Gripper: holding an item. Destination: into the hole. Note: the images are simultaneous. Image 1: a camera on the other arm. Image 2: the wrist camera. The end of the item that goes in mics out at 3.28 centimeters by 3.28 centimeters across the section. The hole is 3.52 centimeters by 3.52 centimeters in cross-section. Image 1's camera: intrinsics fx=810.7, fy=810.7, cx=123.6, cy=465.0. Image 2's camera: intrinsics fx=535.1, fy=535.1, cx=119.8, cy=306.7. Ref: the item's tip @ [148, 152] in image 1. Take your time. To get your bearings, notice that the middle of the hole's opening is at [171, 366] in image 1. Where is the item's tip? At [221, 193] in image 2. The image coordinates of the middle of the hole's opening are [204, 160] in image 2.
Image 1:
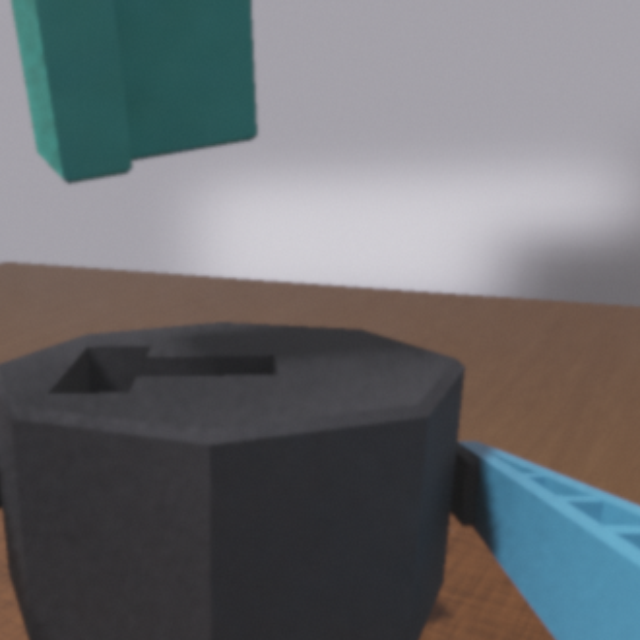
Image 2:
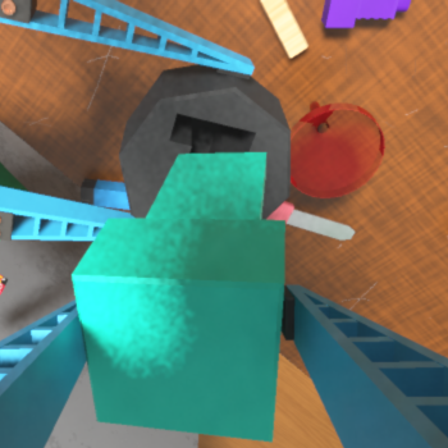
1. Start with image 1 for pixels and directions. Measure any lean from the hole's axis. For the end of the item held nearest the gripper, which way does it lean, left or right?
left

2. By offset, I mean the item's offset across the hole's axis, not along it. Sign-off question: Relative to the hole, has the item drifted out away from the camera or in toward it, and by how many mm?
Out away from the camera, 6 mm

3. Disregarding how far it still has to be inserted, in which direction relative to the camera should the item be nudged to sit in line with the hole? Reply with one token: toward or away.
toward

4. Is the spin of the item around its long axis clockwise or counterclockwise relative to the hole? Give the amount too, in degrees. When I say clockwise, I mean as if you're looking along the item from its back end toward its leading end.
counterclockwise, 19°

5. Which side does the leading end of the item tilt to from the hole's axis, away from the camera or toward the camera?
away
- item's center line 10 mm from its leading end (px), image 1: [141, 85]
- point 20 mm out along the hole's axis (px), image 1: [168, 244]
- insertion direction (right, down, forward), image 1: [0.04, 0.94, 0.34]
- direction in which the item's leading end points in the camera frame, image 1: [0.13, 0.86, 0.48]
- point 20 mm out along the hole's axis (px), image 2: [205, 181]
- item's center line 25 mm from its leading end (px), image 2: [214, 219]
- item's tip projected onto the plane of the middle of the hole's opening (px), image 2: [218, 156]
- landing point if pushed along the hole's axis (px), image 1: [155, 359]

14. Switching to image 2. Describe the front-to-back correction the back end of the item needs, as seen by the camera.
Leaning away from the camera

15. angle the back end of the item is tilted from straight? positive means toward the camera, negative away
+7°
